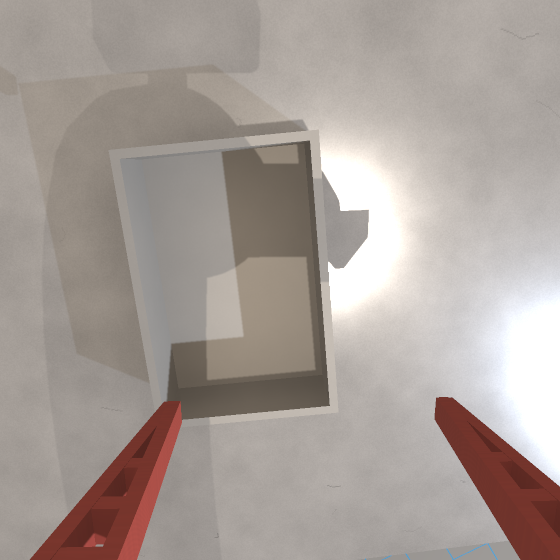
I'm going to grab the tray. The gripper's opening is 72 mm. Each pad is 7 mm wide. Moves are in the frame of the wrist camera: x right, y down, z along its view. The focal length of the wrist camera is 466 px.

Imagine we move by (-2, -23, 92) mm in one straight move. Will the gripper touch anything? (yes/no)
no
